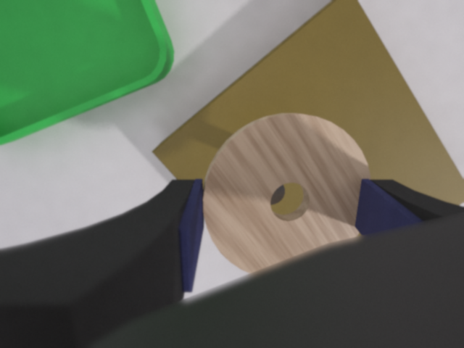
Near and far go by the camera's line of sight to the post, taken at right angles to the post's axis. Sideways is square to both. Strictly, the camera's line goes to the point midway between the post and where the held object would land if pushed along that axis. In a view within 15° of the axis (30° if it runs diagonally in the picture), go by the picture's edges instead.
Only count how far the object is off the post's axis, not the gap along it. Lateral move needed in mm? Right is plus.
-3.2 mm
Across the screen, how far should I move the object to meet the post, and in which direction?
3.2 mm to the left
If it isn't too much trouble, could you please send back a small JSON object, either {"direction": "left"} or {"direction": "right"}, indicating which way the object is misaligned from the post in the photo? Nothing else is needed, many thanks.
{"direction": "right"}
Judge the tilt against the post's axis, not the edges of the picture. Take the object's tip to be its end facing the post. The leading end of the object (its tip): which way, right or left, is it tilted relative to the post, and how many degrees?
Left, 8.7°
